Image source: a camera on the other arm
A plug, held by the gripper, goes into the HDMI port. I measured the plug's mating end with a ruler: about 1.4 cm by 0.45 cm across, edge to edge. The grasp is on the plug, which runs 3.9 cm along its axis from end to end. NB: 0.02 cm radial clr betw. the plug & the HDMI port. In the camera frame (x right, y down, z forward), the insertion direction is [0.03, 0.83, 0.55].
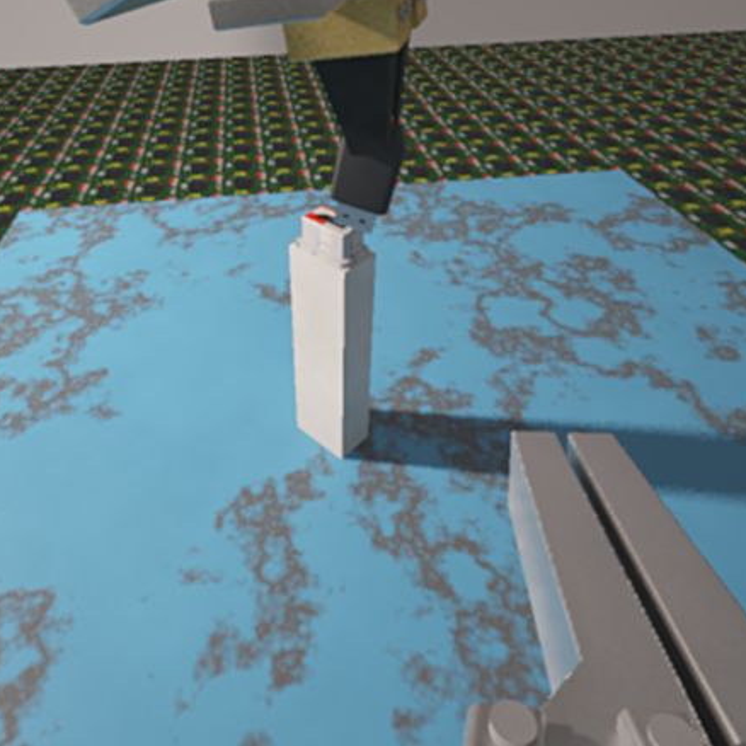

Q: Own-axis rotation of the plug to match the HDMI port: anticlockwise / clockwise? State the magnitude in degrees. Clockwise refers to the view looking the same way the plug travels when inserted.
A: clockwise, 26°
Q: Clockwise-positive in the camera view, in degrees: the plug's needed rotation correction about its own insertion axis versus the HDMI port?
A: 26°
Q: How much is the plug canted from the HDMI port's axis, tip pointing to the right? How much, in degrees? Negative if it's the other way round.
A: -11
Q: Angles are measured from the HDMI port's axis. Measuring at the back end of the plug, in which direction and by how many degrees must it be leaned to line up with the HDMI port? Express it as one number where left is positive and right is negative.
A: +11°
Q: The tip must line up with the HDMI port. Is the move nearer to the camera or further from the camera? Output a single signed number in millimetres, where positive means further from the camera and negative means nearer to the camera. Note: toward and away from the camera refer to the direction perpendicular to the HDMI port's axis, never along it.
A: 6.5
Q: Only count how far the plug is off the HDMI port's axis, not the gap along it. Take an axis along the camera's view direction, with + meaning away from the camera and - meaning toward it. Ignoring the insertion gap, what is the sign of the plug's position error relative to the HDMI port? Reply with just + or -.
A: -
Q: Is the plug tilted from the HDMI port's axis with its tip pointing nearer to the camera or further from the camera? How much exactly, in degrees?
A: further, 3°
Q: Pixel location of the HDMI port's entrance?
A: (332, 220)
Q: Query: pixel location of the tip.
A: (353, 225)
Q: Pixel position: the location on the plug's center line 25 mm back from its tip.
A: (369, 162)
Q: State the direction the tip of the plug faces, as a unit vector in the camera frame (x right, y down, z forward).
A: [-0.16, 0.79, 0.59]
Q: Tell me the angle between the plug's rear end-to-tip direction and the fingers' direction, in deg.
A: 20°
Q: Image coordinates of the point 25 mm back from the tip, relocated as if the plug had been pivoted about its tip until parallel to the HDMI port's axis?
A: (354, 159)
